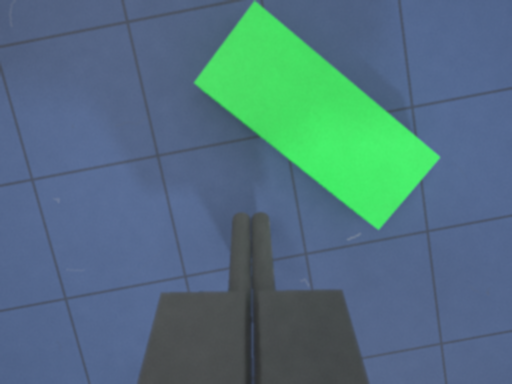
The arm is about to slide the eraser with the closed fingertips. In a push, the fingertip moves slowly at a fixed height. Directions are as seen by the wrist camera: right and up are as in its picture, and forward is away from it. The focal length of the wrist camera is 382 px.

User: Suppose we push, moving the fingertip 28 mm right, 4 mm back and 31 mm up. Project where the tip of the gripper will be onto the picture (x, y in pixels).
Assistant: (372, 115)

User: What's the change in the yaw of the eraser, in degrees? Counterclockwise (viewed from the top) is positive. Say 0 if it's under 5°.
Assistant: 49

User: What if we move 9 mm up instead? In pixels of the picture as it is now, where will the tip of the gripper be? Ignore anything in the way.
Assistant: (251, 207)

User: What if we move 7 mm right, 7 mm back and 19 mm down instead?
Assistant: (279, 335)

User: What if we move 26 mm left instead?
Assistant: (143, 245)
